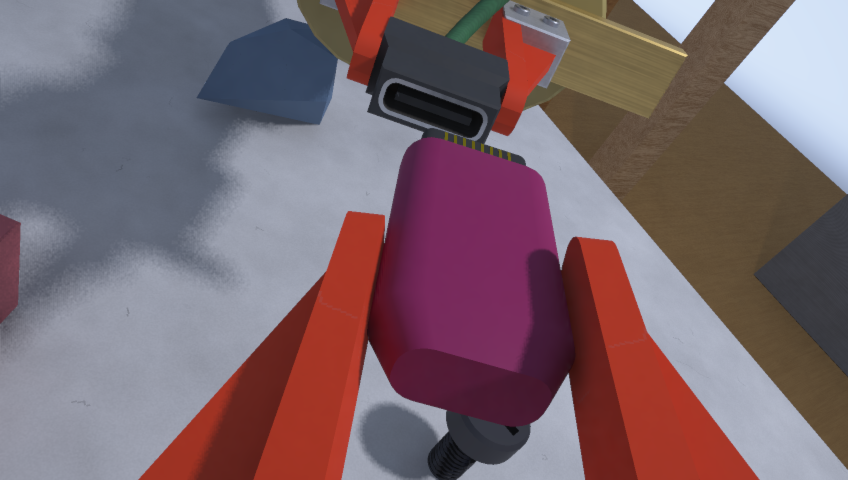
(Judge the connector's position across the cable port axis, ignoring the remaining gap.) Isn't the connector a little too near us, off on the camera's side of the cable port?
No

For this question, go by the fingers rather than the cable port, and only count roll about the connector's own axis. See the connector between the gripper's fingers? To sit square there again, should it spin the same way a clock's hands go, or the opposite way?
It should spin the opposite way to a clock's hands, by 12°.

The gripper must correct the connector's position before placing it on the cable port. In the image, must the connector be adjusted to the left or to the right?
To the left

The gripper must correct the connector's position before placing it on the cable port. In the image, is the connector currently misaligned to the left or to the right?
To the right

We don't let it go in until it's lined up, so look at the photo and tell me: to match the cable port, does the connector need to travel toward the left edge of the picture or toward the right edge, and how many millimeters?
Toward the left edge, 7 mm

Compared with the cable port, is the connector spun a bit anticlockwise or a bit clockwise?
anticlockwise
